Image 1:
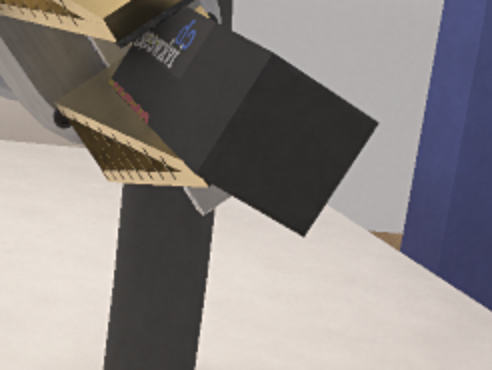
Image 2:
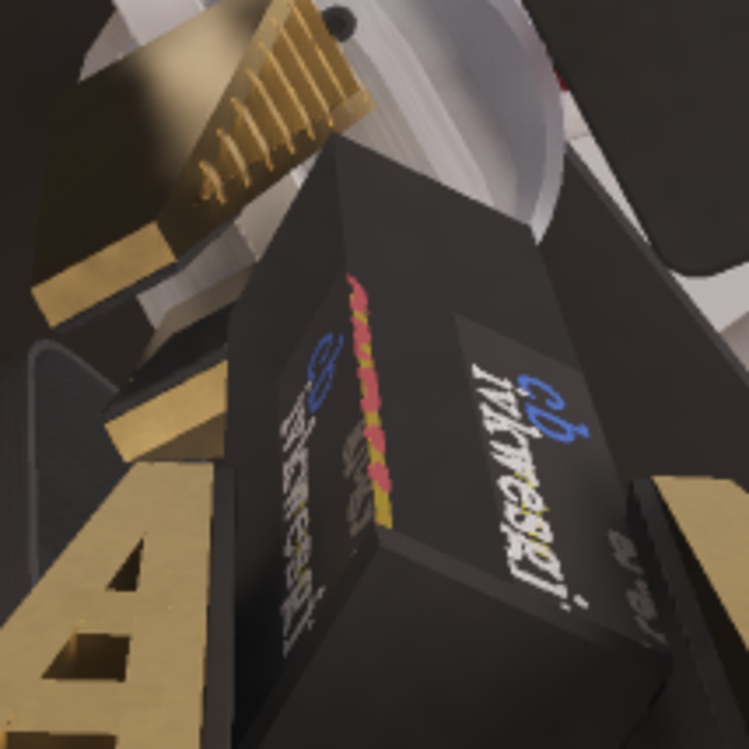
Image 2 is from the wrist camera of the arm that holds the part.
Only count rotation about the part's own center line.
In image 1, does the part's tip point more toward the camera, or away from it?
Toward

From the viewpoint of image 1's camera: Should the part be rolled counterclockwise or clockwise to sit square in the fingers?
Clockwise

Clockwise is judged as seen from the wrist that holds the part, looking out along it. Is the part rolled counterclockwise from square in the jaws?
No

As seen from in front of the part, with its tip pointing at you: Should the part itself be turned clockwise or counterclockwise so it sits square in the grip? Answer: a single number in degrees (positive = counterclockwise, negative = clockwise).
-25
